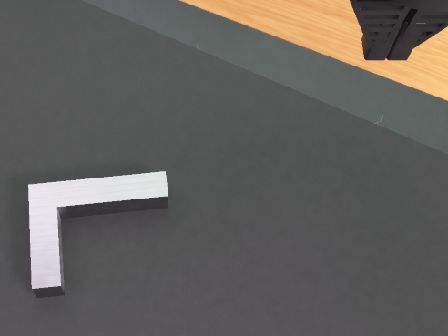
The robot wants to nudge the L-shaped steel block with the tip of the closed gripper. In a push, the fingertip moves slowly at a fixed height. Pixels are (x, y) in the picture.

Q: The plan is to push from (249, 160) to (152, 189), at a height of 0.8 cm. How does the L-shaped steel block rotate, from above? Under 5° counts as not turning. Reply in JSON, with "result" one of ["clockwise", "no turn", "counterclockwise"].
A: {"result": "no turn"}
